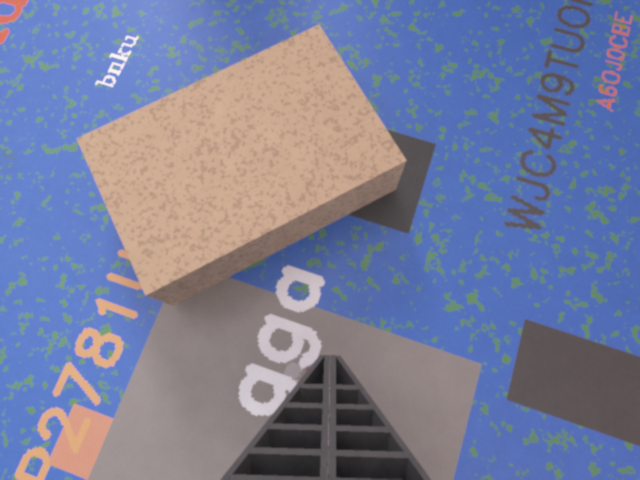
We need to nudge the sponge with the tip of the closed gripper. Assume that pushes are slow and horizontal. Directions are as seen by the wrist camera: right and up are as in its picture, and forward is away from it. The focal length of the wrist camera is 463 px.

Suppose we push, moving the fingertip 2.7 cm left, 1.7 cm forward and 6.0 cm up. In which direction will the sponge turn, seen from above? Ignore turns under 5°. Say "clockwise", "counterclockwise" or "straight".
straight

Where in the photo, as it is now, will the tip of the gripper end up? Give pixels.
(259, 204)

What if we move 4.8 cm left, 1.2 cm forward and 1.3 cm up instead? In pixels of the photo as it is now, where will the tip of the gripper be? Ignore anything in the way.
(204, 325)

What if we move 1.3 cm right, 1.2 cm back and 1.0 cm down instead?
(370, 408)

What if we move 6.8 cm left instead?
(141, 368)

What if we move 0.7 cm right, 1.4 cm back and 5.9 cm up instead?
(351, 199)
